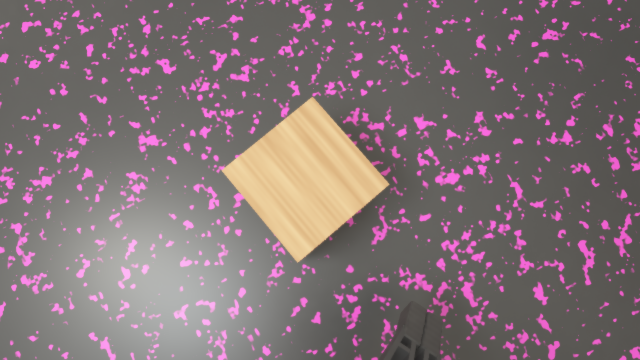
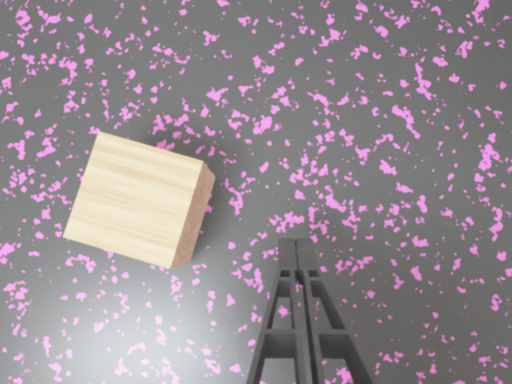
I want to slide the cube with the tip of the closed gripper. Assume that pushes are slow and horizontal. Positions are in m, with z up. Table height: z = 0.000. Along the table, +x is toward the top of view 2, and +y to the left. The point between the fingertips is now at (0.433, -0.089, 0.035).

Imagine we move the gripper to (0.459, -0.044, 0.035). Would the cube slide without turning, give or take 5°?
No.
